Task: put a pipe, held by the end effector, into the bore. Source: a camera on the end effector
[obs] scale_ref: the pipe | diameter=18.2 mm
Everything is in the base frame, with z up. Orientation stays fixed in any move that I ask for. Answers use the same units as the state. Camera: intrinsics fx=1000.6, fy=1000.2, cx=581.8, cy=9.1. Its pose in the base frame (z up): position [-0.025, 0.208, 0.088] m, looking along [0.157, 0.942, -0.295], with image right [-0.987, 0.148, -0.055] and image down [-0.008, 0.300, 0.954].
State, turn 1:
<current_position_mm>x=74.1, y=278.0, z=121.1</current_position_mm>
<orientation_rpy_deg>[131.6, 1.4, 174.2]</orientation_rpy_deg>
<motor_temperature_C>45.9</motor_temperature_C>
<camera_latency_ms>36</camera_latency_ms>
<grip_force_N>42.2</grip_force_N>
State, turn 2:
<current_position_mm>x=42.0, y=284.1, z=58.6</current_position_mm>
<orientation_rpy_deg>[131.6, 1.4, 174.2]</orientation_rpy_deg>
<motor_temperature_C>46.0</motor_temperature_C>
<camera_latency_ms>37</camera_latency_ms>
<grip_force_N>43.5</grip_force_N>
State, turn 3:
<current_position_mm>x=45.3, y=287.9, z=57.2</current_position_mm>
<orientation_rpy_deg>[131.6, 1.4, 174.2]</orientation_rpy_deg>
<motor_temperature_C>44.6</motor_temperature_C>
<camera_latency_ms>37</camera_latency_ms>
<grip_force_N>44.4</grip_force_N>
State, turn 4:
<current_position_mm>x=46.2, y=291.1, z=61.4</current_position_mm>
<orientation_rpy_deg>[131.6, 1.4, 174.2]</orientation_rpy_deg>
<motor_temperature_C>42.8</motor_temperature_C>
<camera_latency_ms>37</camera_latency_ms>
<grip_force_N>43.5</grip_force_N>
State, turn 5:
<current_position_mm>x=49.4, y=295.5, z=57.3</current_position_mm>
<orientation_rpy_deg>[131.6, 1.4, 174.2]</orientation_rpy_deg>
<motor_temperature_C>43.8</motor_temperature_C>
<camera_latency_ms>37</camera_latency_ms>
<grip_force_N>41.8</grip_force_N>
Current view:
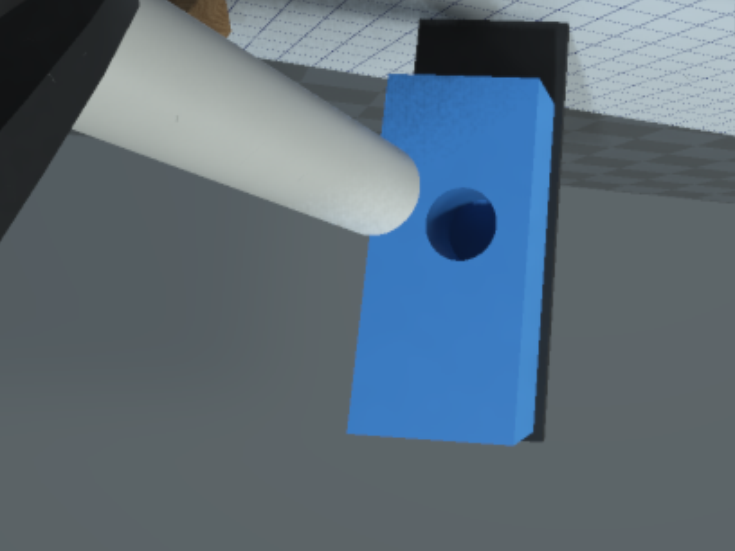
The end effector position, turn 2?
x=42.0, y=284.1, z=58.6
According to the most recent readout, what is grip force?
41.8 N
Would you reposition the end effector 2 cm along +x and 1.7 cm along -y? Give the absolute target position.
x=69.4, y=278.5, z=57.3
